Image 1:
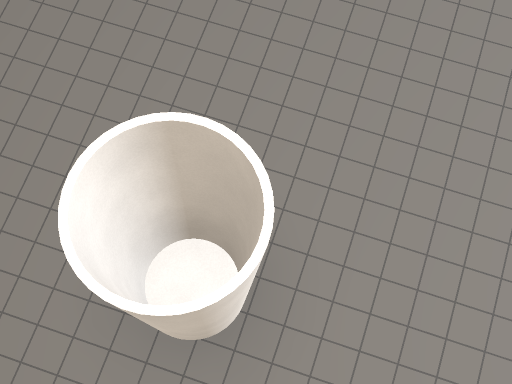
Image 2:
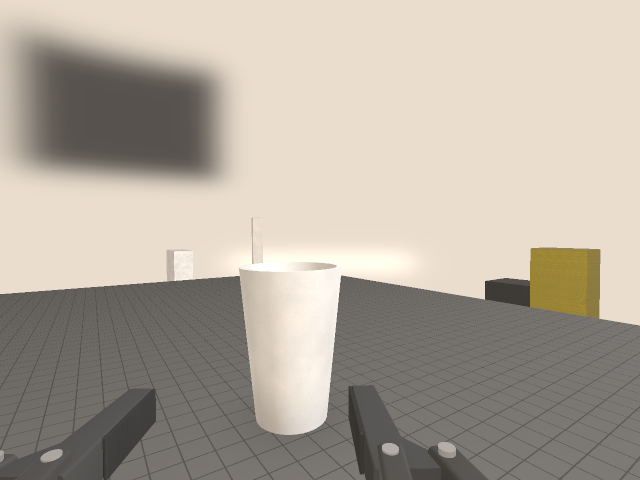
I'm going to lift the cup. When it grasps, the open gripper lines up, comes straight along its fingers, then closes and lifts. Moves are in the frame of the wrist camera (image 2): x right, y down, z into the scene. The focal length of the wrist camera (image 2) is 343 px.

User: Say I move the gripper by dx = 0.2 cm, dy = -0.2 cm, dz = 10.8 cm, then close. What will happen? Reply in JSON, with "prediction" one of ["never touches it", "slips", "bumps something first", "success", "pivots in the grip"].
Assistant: {"prediction": "success"}

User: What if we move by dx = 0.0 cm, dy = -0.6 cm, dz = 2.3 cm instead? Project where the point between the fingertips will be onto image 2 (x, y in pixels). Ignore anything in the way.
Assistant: (263, 367)

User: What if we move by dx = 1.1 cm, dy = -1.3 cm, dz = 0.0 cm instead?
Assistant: (281, 370)

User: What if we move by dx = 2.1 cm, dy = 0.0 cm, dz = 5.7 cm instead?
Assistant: (310, 354)

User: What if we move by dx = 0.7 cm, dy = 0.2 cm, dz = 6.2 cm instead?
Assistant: (286, 355)

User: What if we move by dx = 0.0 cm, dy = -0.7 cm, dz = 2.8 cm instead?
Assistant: (264, 360)

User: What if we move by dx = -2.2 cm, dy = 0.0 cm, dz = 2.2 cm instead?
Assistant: (213, 380)

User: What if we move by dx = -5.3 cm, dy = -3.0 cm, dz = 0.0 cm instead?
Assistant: (117, 326)
